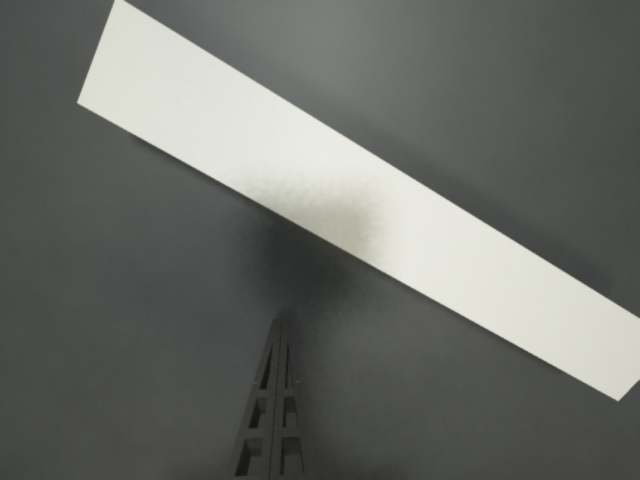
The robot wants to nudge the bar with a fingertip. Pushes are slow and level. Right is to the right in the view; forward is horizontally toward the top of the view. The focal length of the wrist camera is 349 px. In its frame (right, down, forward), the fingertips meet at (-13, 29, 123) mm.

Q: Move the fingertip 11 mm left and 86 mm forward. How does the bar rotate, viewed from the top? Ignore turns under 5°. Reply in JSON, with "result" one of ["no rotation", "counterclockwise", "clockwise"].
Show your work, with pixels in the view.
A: The push goes from (282, 322) to (232, 52).
In the view, it goes mostly up.
The center of mass is at (402, 225). Projected to the push's height, it's at (405, 228).
The push's line passes left of the center of mass.
Pushing up, left of the center of mass, turns it clockwise.
Answer: {"result": "clockwise"}

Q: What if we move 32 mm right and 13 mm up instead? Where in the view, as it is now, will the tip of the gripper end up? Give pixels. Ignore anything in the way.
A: (380, 341)
